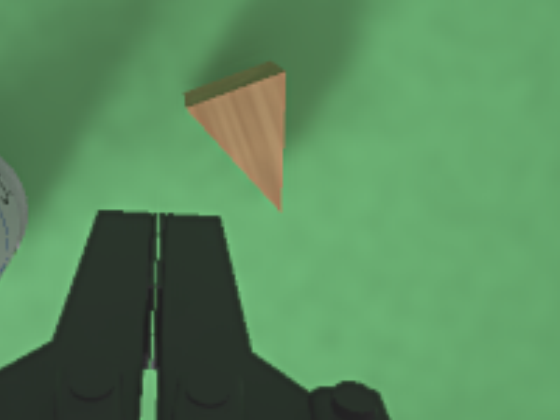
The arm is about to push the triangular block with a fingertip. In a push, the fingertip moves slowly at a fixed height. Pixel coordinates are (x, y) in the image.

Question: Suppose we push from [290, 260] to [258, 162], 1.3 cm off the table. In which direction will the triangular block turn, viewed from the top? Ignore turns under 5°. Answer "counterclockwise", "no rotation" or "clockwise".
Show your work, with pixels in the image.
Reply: In the image, it goes mostly up.
The center of mass is at [245, 121].
The push's line passes through the center of mass.
Pushing up, through the center of mass, slides it with almost no turn.
Answer: no rotation
